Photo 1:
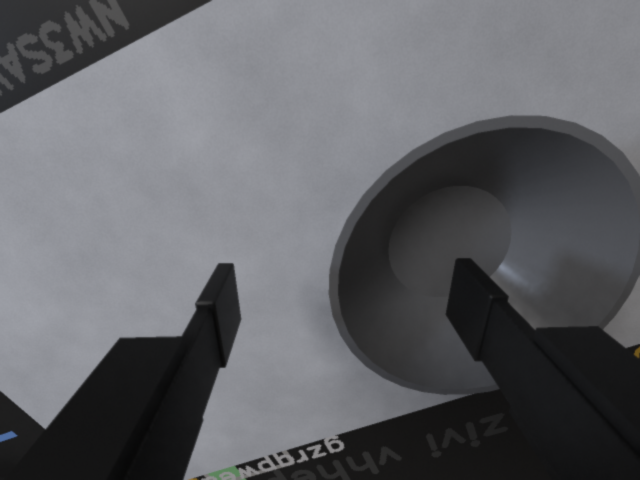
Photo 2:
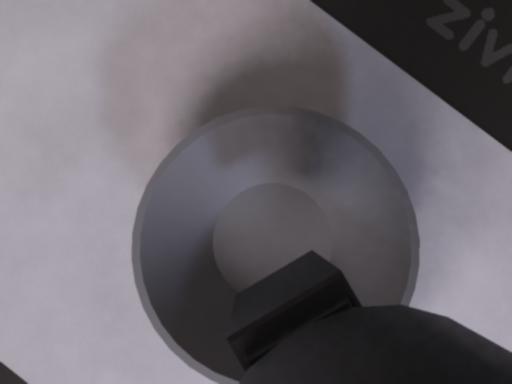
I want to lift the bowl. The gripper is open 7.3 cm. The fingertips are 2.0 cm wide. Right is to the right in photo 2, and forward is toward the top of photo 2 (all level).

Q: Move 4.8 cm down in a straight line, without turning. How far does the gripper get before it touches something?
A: About 4.2 cm
